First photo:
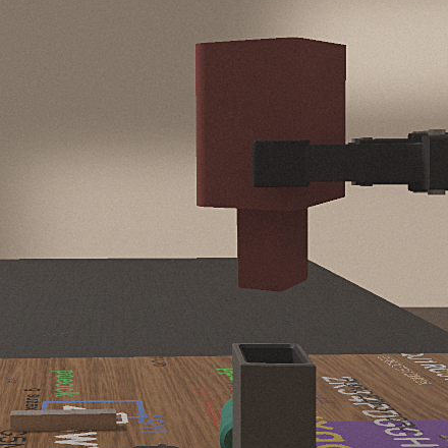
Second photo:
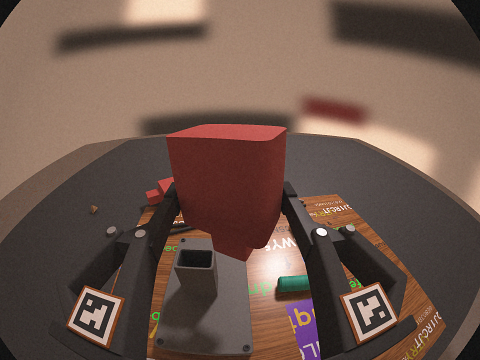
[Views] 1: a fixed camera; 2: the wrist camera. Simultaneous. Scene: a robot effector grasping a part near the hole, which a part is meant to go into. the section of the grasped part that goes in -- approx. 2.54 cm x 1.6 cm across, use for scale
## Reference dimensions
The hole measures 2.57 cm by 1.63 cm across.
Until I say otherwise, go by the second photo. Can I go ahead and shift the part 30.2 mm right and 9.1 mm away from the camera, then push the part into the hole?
No. That move goes the wrong way. Tilt the part's rear end 3.1° right, pivoting on its tip. Twist it 28.7° counterclockwise, as seen from its rear end. Shift the part 30.2 mm left and 9.1 mm away from the camera. Then guide it straight in.
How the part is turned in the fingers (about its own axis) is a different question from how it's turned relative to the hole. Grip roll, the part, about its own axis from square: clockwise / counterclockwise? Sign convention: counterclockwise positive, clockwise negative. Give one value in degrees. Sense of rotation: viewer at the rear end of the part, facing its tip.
-28.8
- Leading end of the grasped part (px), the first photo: [273, 283]
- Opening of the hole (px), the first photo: [271, 353]
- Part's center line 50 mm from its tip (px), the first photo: [273, 136]
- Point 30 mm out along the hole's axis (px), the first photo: [271, 255]
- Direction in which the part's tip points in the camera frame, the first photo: [0.02, 1.00, 0.09]
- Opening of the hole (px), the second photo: [194, 258]
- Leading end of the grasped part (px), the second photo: [234, 248]
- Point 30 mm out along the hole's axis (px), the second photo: [188, 231]
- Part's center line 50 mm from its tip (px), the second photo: [229, 186]
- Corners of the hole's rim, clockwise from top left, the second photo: [181, 250], [211, 251], [210, 267], [177, 265]
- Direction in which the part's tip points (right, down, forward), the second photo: [0.05, 0.89, 0.45]
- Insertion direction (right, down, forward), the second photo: [-0.01, 0.89, 0.46]
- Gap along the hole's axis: 17.2 mm
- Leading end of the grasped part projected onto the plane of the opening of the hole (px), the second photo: [234, 263]
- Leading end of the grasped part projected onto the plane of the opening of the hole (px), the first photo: [273, 333]
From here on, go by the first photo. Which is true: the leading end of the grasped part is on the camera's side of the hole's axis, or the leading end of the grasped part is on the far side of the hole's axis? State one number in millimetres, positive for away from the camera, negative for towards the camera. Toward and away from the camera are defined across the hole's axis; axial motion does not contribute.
31.5
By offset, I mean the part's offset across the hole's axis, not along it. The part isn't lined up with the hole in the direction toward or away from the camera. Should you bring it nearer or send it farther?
Nearer
